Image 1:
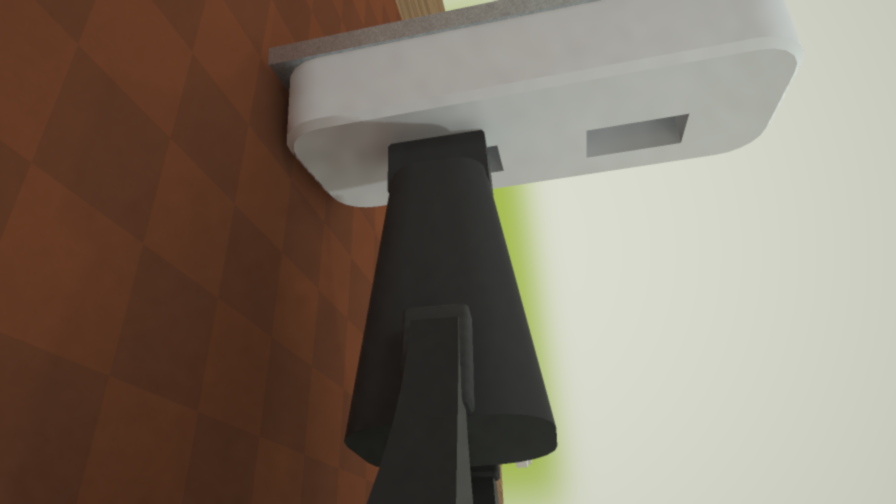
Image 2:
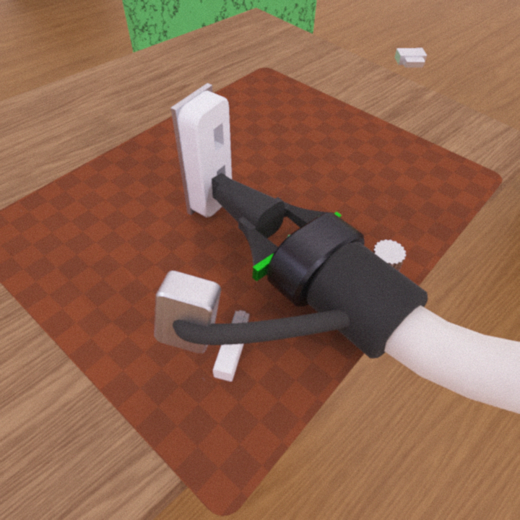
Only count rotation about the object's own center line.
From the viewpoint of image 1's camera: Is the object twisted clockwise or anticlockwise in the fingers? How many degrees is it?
0 deg

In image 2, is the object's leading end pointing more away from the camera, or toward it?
Away
